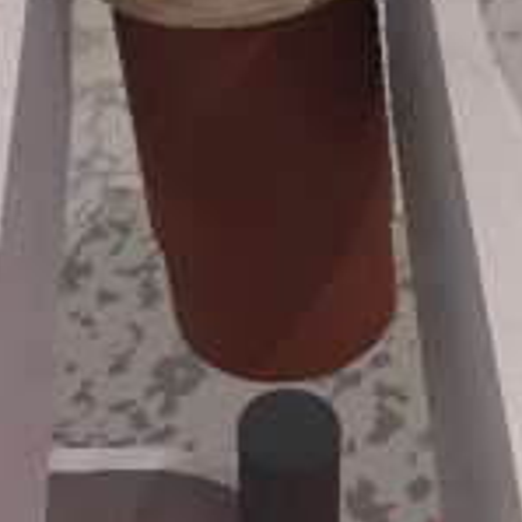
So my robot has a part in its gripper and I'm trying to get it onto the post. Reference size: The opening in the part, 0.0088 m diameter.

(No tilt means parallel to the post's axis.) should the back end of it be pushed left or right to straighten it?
right
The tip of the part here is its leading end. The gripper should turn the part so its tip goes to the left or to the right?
So the tip goes to the left.
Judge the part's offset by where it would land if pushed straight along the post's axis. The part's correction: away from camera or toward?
Toward the camera.
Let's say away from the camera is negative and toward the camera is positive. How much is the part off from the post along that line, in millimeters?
-2.0 mm
